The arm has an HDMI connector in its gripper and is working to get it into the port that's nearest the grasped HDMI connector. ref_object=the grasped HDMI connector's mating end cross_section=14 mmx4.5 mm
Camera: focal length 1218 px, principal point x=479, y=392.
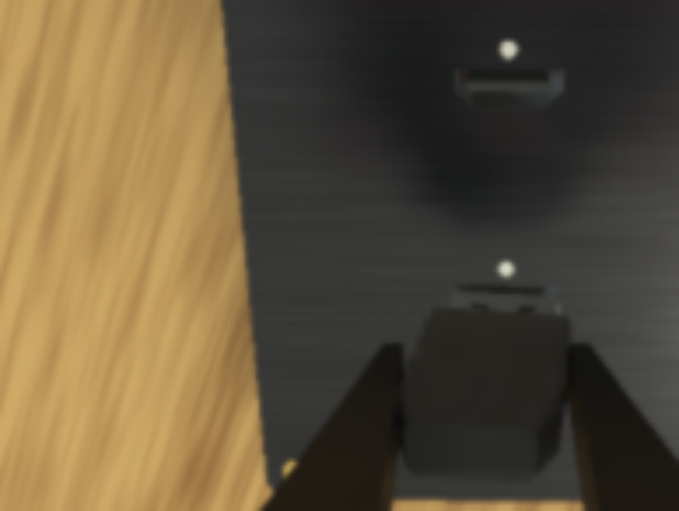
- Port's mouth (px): x=506, y=301
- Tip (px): x=507, y=308
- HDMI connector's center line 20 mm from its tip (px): x=487, y=383
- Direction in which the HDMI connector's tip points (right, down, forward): [0.13, -0.50, 0.85]
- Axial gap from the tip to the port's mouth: 18.2 mm
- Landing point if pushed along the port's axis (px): x=507, y=258
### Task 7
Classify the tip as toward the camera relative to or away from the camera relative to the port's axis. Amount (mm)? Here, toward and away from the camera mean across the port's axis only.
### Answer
Toward, 6.7 mm
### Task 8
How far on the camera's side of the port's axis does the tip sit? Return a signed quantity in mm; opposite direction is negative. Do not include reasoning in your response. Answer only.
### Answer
6.7
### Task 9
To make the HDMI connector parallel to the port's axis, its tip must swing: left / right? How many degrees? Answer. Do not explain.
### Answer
Left, 6.3 deg
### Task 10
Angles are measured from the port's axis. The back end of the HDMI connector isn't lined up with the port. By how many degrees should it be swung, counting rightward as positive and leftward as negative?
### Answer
+6.3°
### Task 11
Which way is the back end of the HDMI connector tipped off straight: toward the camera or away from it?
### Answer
The back end is tipped away from the camera.
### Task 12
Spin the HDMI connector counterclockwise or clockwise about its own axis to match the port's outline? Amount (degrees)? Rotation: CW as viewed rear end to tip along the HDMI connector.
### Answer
0.0 deg
